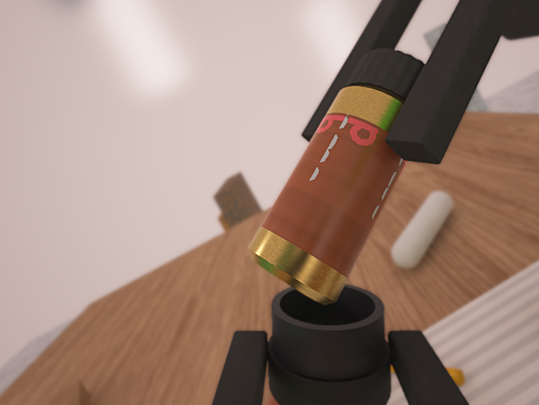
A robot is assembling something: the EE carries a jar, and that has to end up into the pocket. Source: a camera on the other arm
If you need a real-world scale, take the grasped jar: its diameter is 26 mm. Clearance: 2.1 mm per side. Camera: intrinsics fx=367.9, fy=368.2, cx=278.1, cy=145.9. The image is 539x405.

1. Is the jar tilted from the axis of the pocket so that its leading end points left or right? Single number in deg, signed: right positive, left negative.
-31

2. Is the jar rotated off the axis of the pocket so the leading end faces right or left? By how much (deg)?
left, 31°

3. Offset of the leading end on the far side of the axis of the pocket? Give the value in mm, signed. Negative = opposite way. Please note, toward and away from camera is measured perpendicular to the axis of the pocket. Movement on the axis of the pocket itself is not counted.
-23.9

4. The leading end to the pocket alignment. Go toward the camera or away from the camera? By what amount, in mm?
away, 23.9 mm

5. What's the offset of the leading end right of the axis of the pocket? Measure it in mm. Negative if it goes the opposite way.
-11.0

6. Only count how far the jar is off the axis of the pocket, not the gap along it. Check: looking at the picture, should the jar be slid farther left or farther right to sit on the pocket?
Farther right

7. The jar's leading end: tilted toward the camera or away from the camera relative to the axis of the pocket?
toward

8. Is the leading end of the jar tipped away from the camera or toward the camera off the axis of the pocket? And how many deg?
toward, 19°

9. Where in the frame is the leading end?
(287, 280)

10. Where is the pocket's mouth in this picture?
(326, 302)

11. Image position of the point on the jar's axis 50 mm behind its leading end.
(373, 121)

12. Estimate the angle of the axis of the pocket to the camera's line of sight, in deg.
67°

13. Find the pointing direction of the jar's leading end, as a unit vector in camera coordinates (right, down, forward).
[-0.51, 0.83, -0.24]

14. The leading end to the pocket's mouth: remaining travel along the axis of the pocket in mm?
15.7 mm

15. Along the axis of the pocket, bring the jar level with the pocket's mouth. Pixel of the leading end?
(288, 342)
